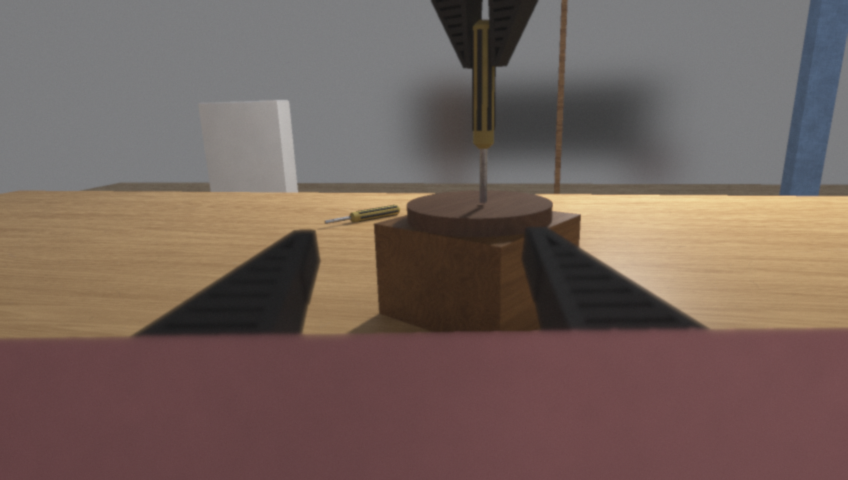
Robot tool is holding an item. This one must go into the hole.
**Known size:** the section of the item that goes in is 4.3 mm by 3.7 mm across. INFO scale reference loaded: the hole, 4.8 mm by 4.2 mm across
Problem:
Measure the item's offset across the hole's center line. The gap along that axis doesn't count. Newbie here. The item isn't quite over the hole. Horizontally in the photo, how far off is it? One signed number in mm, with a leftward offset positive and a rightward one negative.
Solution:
-2.0 mm

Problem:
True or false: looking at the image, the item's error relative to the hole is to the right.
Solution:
True

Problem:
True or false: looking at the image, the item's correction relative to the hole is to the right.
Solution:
False
